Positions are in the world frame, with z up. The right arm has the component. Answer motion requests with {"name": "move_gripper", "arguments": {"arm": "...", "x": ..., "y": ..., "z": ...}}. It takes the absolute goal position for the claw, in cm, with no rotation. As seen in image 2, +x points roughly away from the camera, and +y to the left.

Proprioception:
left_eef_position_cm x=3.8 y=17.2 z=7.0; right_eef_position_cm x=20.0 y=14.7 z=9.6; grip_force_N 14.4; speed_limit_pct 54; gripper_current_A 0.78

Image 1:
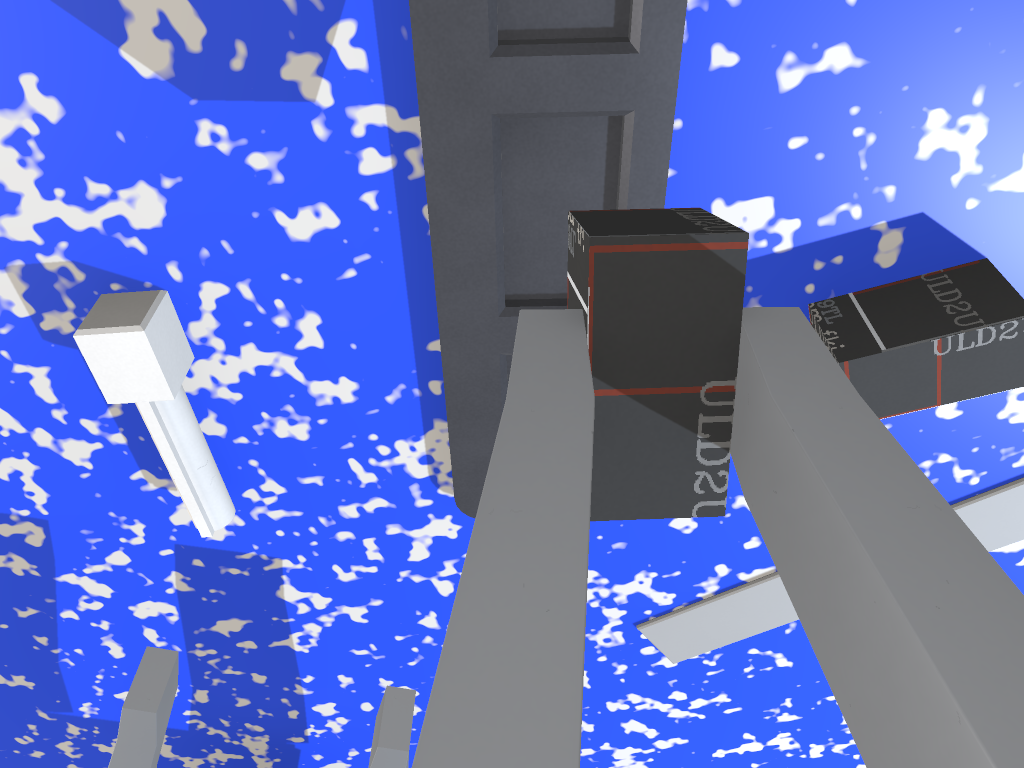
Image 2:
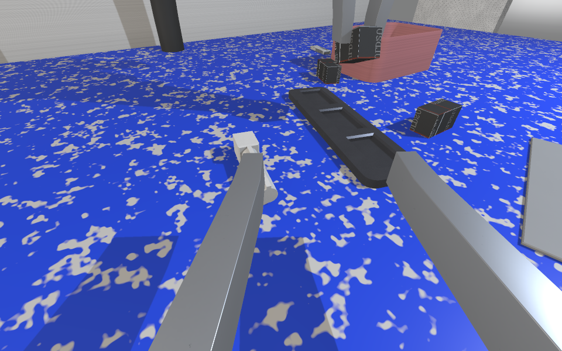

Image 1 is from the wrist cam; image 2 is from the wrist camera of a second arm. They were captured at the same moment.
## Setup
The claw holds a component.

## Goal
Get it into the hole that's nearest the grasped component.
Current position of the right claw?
x=20.0 y=14.7 z=9.6
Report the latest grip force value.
14.4 N
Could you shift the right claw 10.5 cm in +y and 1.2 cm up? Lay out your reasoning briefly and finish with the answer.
Now at x=20.0 y=14.7 z=9.6
Move by x=0.0 y=10.5 z=1.2
x: 20.0 + 0.0 = 20.0
y: 14.7 + 10.5 = 25.2
z: 9.6 + 1.2 = 10.8
=> {"name": "move_gripper", "arguments": {"arm": "right", "x": 20.0, "y": 25.2, "z": 10.8}}
